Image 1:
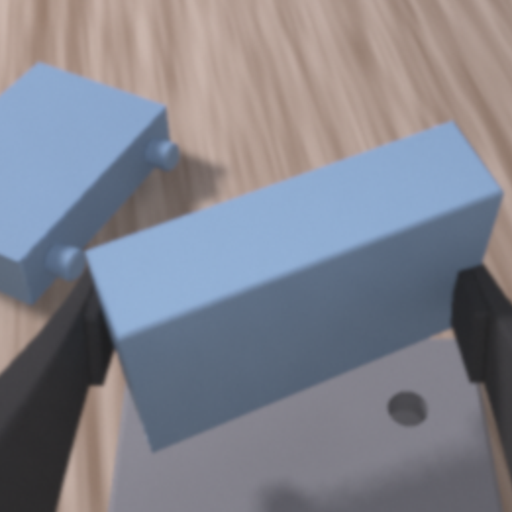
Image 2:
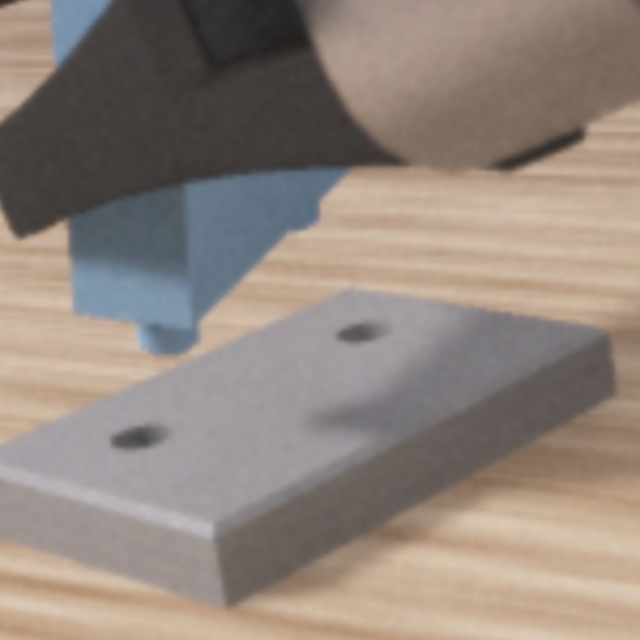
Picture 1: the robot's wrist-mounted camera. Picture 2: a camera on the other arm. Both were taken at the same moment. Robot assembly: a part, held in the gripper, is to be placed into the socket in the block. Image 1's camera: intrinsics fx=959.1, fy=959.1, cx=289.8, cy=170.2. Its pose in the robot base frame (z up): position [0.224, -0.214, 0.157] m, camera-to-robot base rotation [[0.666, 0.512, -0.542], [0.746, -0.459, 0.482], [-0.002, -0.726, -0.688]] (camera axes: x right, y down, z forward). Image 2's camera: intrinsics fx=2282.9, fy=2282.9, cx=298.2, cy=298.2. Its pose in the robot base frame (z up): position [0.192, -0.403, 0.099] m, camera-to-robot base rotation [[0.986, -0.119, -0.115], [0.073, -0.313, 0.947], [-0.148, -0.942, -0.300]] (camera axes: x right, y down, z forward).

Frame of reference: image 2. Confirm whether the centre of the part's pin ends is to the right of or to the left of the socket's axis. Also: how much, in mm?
0.8 mm left
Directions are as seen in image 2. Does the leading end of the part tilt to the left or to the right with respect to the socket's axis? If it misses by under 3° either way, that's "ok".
Left
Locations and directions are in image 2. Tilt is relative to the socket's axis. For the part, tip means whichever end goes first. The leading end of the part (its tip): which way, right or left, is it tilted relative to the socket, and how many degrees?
Left, 6.4°
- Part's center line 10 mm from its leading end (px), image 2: [230, 201]
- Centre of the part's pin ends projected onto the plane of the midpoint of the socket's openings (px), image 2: [251, 386]
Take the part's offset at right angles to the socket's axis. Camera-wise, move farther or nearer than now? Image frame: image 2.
Farther
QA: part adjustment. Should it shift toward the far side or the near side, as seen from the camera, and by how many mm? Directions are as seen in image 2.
Far side, 1.2 mm
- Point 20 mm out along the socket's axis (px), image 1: [305, 341]
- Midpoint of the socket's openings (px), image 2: [257, 382]
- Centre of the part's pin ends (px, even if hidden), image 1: [296, 367]
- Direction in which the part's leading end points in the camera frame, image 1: [-0.01, 0.60, 0.80]
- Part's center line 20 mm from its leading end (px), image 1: [297, 309]
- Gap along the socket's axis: 13.3 mm
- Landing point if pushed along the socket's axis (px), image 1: [296, 411]
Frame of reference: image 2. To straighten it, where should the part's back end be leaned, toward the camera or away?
It should be leaned away from the camera.
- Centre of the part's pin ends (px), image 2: [234, 280]
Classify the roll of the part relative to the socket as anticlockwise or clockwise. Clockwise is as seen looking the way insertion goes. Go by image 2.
Anticlockwise
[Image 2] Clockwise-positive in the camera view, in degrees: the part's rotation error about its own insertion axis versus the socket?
-23.6°
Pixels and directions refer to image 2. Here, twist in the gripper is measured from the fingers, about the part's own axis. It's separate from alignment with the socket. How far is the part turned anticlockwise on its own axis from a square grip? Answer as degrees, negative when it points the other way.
23.6
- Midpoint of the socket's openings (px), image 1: [304, 409]
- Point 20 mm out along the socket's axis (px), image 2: [231, 222]
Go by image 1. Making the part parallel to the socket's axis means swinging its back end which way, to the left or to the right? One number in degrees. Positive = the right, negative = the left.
-0.5
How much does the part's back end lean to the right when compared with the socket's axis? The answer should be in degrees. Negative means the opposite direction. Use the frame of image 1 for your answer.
0.5
